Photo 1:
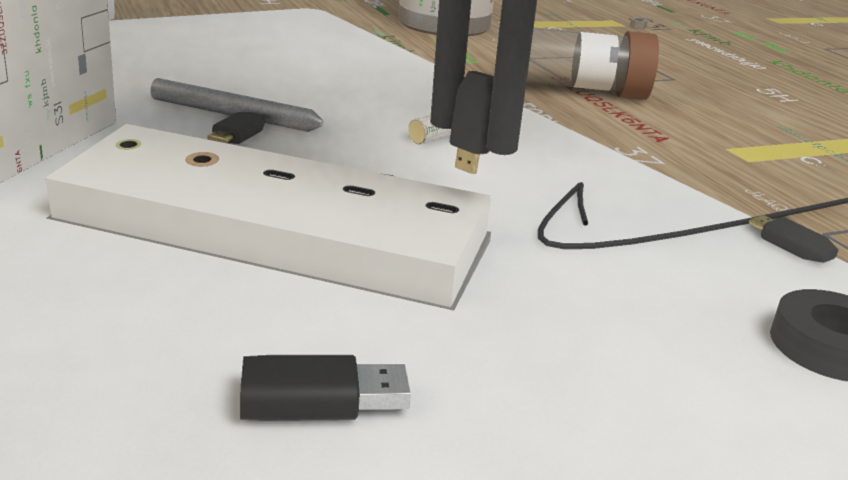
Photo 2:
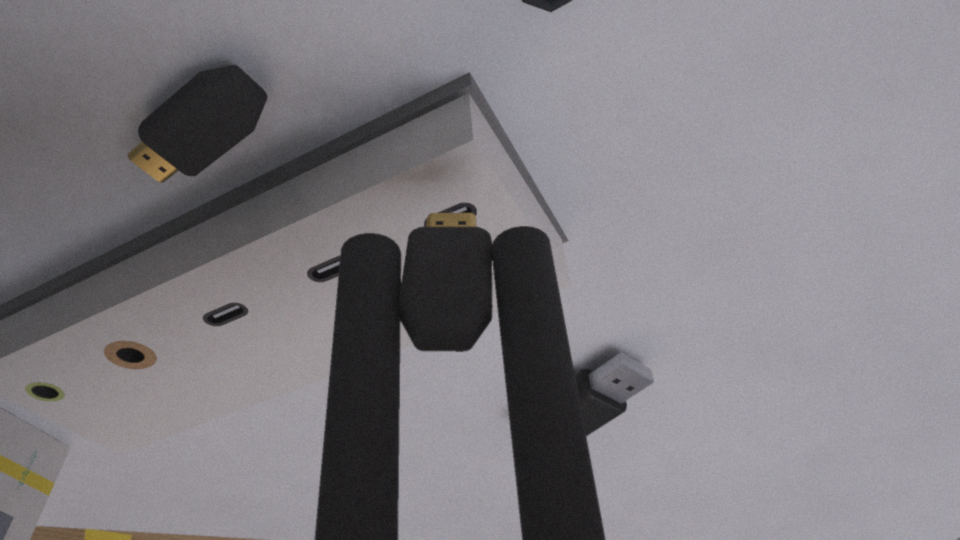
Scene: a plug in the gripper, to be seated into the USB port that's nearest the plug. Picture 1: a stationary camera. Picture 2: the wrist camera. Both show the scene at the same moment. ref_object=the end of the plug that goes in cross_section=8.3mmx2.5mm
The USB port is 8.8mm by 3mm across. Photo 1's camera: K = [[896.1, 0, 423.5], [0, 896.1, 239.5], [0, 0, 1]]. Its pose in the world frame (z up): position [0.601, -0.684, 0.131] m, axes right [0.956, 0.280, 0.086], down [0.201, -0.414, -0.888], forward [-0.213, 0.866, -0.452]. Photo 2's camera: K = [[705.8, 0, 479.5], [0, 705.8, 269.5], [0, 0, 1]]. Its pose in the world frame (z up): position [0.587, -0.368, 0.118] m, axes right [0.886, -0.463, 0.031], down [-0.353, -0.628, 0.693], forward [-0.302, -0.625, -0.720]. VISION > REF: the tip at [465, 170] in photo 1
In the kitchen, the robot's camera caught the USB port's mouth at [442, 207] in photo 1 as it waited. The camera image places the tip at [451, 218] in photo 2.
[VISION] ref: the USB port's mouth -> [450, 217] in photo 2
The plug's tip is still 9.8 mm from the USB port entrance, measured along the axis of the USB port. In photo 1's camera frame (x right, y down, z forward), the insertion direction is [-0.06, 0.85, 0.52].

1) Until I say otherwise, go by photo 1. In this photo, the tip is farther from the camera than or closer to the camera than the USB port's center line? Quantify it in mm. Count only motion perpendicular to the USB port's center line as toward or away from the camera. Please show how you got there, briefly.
Photo 1: tip at [465, 170], USB port at [442, 207]
Photo 2: tip at [451, 218], USB port at [450, 217]
Let g be the gap along the axis, d the offset away from photo 1's camera, and s the offset to the right in photo 1
s ≈ 6.0 mm
In photo 1 it looks 11.9 mm out along the axis: 0.87 g + 0.49 d - 0.01 s = 11.9
In photo 2 it looks 0.1 mm out along the axis: 0.69 g - 0.56 d - 0.46 s = 0.1
Solving: g = 9.8 mm, d = 7.0 mm
Answer: farther, 7.0 mm
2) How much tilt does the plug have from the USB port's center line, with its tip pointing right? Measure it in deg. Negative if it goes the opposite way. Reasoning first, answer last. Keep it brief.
Tip at [465, 170]
20 mm back along its center line: [475, 106]
If it were straight, that would be at [471, 109]
The difference has a component of 4.2 px right
At about 3.37 px/mm, that's 4.2 / 3.37 = 1.2 mm
Its back end leans asin(1.2 / 20) = 3° that way, so its tip points left
Answer: -3
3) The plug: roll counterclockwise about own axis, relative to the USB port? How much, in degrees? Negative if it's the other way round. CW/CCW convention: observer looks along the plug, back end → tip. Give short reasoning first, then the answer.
Across its tip, its midline runs from [455, 166] to [475, 174]
Matched to the USB port, that would run from [452, 167] to [478, 173]
So it's rolled about 28° clockwise
Answer: -28
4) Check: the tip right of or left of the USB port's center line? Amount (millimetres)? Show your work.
Tip at [465, 170], USB port at [442, 207]
Gap along the axis ≈ 9.8 mm
Pushed straight in, it lands at [462, 198]
Its miss has a component of 19.6 px right
Scale that way ≈ 3.24 px/mm
Offset = 19.6 / 3.24 = 6.0 mm
Answer: right, 6.0 mm
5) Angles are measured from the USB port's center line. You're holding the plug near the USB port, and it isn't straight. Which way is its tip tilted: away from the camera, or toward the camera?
toward
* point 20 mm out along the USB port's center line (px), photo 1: [447, 148]
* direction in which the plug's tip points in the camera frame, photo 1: [-0.14, 0.93, 0.35]
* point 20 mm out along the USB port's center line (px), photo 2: [455, 300]
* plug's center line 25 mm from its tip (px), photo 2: [445, 316]
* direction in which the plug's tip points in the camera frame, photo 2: [0.00, -0.61, 0.79]
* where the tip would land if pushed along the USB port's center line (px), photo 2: [449, 180]
